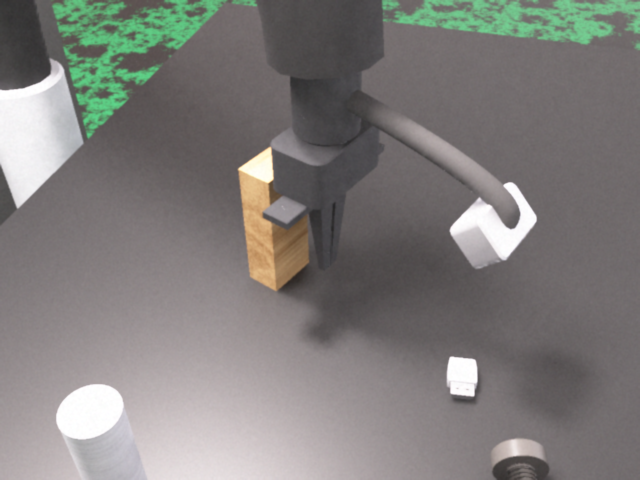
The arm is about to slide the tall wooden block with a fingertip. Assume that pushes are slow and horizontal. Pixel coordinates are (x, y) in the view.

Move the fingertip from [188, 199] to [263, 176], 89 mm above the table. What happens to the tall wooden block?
It starts to tip over.
